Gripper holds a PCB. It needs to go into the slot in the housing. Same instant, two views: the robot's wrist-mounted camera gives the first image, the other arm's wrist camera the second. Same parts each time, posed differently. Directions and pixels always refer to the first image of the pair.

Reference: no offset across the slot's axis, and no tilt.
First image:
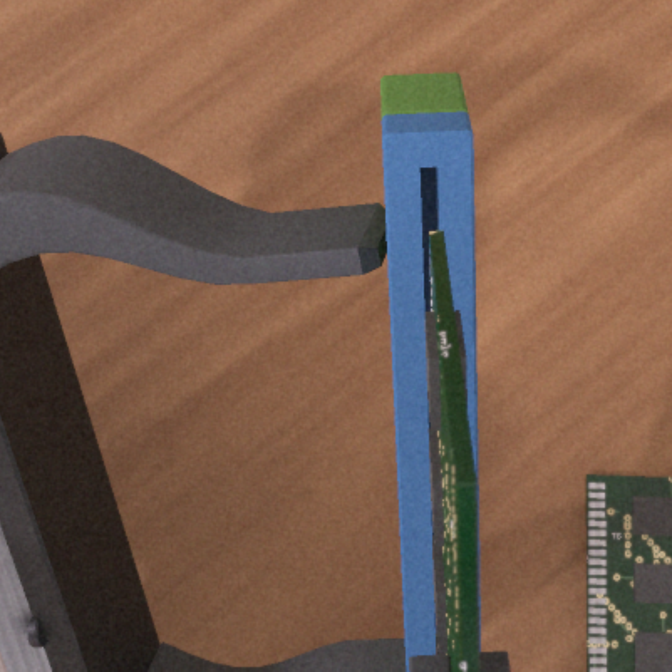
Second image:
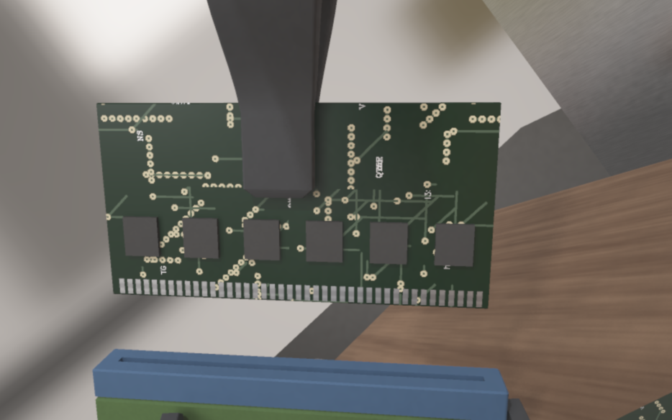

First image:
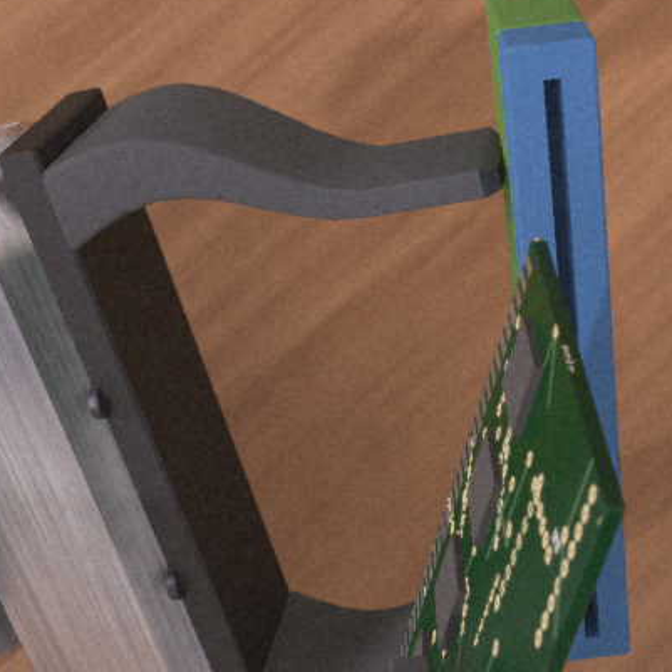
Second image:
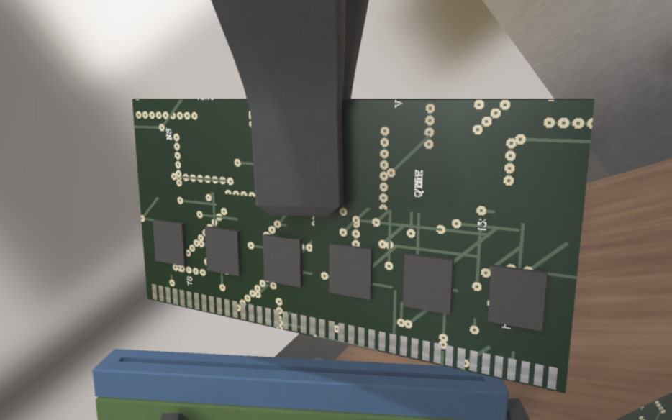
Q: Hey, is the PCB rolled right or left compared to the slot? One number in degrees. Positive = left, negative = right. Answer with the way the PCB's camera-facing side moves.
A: -21

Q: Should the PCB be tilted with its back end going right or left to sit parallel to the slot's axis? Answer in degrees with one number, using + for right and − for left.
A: 0

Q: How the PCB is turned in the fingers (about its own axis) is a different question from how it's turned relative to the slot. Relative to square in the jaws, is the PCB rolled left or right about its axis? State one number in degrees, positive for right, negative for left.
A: +16

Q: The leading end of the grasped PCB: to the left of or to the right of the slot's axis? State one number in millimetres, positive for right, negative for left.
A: -20
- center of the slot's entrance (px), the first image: [574, 388]
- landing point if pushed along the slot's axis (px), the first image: [431, 456]
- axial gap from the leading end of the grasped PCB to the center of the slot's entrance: 18 mm

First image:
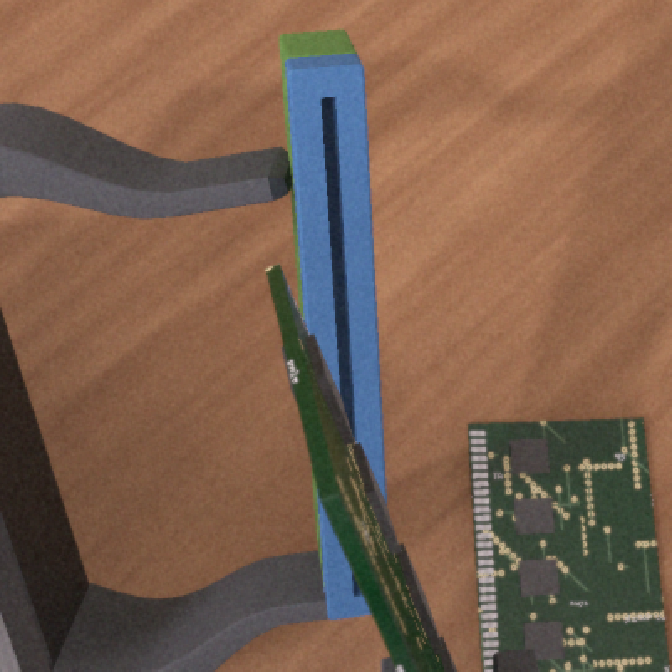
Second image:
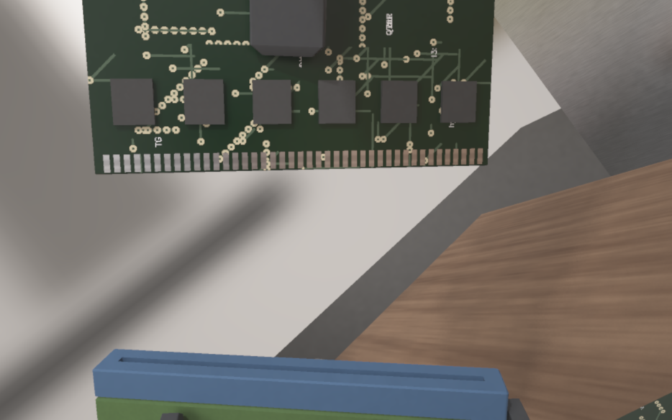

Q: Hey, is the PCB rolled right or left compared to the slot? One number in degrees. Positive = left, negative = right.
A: +17

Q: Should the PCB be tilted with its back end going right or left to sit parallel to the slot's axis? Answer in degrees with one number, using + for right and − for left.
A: -3

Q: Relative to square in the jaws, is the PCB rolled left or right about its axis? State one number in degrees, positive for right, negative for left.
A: -17

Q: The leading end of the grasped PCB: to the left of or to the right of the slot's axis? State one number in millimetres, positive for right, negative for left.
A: +1
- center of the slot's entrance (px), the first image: [345, 366]
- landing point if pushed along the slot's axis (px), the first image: [356, 378]
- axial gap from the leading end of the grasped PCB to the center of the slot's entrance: 47 mm
